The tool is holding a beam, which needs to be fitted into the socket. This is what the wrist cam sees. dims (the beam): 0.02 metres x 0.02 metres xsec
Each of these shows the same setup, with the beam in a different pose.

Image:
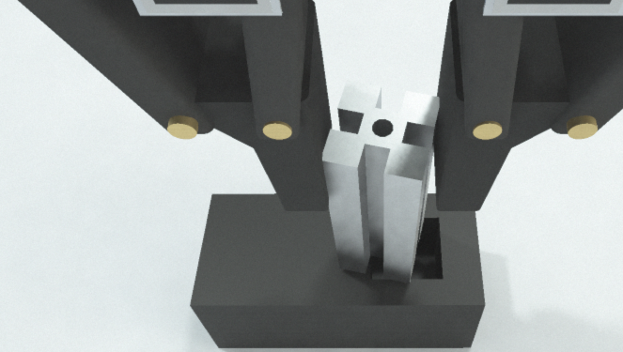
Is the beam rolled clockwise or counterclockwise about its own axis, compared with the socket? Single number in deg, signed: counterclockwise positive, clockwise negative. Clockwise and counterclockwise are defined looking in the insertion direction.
-13.1

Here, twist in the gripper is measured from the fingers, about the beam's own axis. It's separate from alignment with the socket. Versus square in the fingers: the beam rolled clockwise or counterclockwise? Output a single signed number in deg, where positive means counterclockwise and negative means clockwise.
-13.1

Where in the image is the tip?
[382, 243]

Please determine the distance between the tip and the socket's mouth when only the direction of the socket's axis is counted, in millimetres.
2 mm

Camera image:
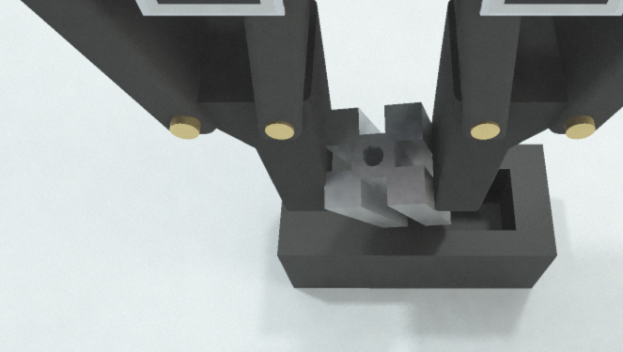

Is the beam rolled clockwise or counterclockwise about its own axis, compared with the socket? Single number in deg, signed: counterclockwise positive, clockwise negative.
0.3

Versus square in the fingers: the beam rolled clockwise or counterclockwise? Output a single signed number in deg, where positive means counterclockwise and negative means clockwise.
1.9

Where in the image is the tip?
[415, 192]

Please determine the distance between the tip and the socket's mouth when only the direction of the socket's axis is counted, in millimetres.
5 mm

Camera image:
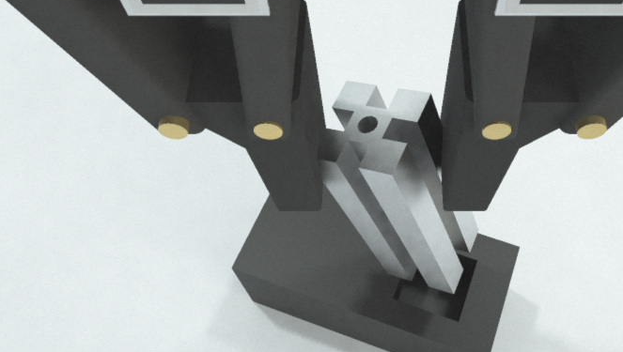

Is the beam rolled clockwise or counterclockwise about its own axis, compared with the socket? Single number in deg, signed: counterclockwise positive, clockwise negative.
-3.6

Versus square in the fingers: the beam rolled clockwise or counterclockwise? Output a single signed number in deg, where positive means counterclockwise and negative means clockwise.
-24.4

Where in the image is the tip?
[433, 252]

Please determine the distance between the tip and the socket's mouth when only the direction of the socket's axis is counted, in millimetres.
15 mm

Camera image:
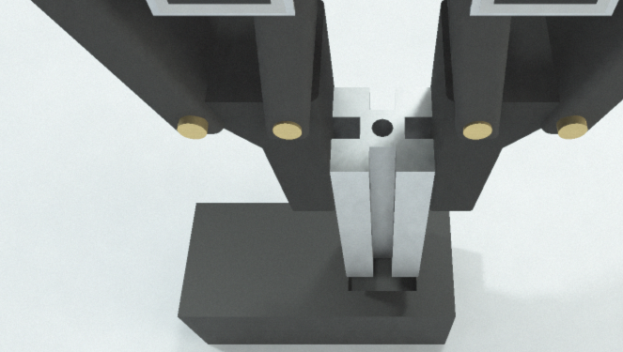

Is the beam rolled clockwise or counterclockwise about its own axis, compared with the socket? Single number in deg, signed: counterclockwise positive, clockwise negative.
0.0

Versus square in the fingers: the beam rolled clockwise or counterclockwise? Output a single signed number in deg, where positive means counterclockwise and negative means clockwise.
0.0

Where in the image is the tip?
[382, 243]

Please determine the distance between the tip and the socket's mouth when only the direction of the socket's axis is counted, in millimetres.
12 mm

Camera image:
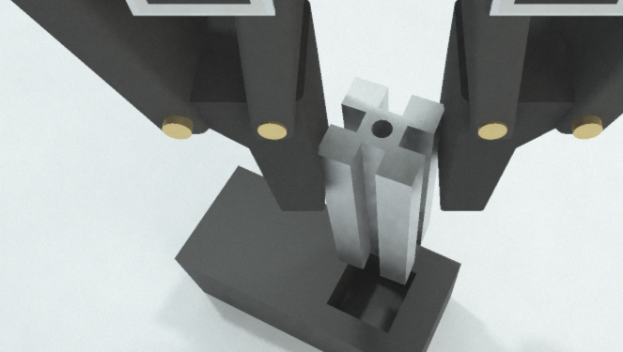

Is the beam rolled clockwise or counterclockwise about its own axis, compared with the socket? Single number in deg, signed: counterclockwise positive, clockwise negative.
4.0

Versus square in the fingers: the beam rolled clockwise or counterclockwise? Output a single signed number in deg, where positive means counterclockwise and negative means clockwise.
-21.8

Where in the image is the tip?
[384, 241]

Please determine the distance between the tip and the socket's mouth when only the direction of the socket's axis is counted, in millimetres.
15 mm

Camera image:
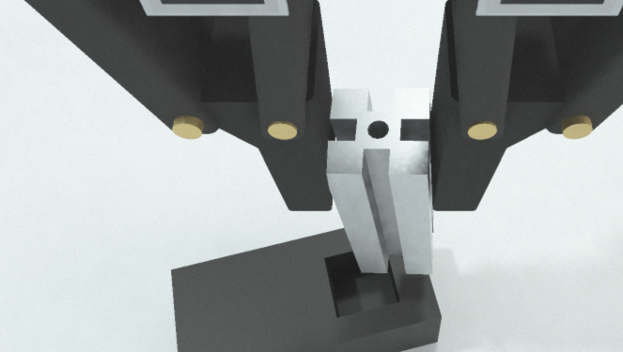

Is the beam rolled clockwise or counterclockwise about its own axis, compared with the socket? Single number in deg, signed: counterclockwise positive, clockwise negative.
-17.3

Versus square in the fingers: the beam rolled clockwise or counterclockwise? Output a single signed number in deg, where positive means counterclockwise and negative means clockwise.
-3.4

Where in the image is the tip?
[398, 240]

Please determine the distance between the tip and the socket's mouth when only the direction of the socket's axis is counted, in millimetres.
22 mm

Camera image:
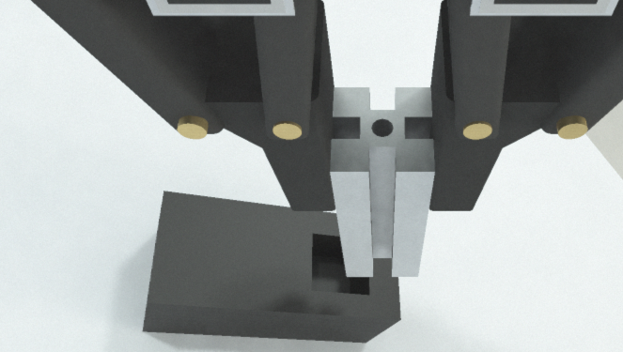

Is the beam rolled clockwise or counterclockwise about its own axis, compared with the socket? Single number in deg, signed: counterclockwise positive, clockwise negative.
-2.5

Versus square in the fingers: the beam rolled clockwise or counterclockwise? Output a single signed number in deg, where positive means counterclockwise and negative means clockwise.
0.0

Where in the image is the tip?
[382, 243]

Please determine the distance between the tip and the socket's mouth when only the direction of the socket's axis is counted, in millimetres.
36 mm

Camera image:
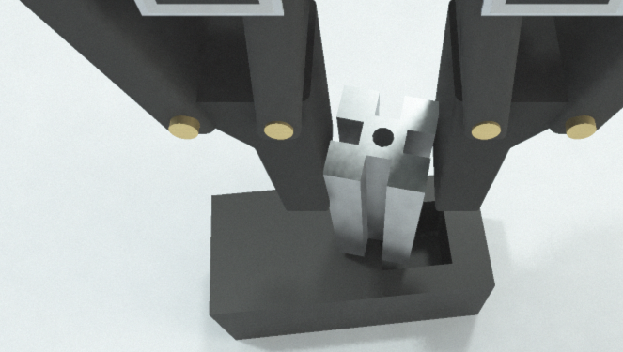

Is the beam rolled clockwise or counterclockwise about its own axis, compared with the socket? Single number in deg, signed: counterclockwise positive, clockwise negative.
-16.7

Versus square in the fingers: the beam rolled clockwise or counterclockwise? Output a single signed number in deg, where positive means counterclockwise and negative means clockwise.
-10.7

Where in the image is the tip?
[379, 225]

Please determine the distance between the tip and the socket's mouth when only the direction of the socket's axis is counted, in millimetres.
4 mm
